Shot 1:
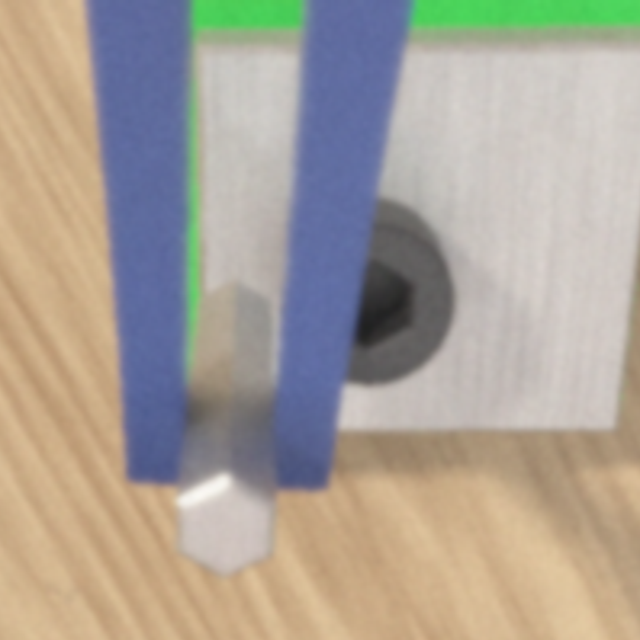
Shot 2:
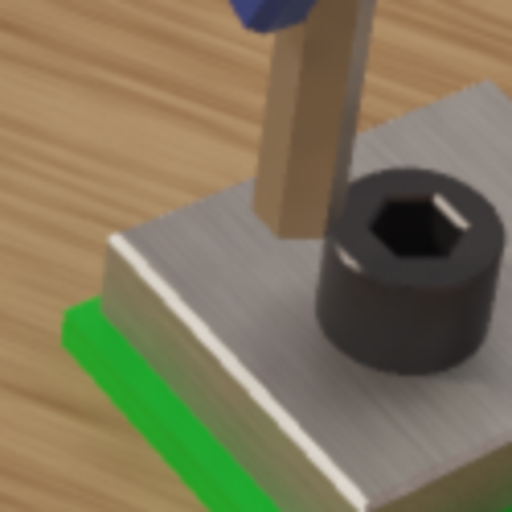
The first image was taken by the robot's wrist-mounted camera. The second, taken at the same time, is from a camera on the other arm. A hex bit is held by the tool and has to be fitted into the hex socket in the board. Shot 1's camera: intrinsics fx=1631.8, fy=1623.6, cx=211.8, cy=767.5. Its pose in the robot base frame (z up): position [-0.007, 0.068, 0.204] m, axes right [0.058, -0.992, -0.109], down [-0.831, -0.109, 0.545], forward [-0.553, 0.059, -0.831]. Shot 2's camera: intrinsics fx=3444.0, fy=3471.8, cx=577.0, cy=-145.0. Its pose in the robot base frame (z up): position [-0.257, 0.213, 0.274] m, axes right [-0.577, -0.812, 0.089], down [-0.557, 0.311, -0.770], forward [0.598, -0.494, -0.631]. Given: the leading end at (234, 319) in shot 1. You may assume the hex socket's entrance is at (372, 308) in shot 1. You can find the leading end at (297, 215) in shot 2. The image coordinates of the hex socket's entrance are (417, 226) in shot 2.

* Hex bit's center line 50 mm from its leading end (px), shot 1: (226, 517)
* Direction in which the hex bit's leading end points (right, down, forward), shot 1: [0.02, -0.55, 0.84]
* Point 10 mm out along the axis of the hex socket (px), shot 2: (430, 150)
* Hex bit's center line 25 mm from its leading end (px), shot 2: (326, 13)
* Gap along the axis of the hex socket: 7.5 mm
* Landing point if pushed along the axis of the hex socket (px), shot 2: (288, 271)
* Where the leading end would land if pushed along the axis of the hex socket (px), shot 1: (234, 297)

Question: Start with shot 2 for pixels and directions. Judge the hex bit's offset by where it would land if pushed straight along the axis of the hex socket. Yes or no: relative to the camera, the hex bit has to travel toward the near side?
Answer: No

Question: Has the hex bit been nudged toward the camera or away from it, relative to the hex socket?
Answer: Toward it
